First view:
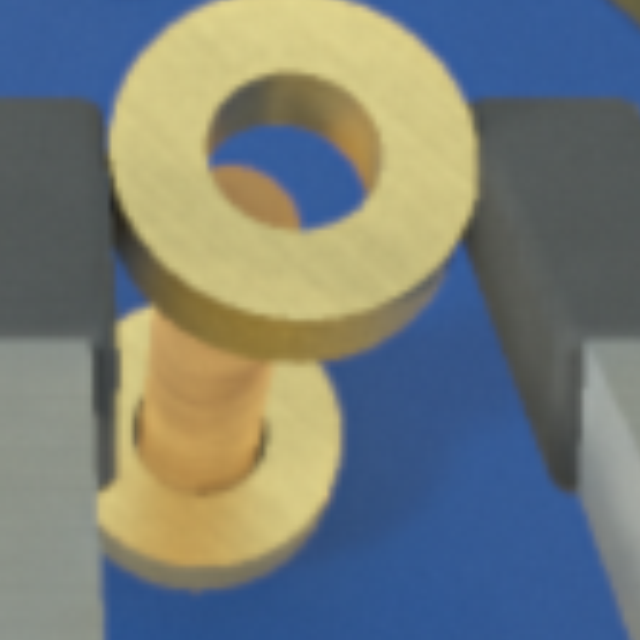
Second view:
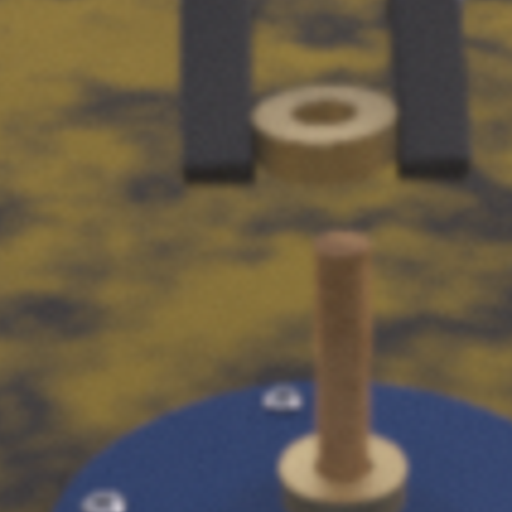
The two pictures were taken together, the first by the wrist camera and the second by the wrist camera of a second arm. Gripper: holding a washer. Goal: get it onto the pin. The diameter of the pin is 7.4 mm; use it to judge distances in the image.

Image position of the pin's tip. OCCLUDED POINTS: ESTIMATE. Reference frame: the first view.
(230, 230)
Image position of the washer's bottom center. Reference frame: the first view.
(281, 201)
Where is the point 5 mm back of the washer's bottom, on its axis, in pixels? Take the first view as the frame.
(292, 157)
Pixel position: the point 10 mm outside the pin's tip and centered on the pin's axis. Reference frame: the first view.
(241, 156)
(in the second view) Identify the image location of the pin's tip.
(342, 243)
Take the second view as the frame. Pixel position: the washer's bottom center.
(326, 156)
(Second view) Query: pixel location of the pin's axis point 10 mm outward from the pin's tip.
(342, 169)
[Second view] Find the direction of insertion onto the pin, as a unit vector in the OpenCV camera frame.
[0.00, 0.87, 0.50]
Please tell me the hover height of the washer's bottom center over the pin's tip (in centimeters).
1.1
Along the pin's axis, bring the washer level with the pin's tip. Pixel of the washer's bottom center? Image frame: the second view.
(327, 235)
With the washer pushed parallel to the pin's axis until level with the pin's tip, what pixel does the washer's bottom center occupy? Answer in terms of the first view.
(266, 279)
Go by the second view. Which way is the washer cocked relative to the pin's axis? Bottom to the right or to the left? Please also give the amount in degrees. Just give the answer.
2.1 deg right
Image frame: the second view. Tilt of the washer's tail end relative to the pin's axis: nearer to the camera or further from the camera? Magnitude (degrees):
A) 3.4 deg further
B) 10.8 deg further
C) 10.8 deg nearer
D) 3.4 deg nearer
D
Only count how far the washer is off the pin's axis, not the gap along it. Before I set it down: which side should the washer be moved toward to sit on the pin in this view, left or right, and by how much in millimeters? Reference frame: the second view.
Right, 2 millimeters
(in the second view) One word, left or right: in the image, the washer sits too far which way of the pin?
left
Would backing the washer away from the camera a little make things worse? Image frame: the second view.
Yes
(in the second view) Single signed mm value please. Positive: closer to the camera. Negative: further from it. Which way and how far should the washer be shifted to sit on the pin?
3
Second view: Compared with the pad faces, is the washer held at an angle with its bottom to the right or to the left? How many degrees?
2.3 deg right
